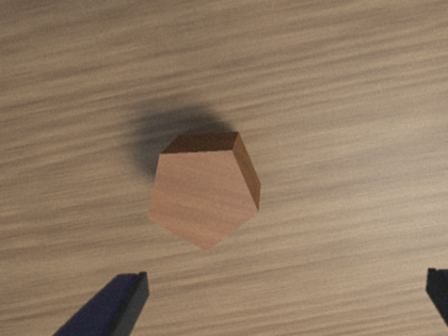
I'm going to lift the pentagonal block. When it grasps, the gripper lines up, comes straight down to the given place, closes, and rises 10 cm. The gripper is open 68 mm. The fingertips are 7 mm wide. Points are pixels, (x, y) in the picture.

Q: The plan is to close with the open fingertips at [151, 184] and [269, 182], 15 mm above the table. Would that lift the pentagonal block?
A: Yes
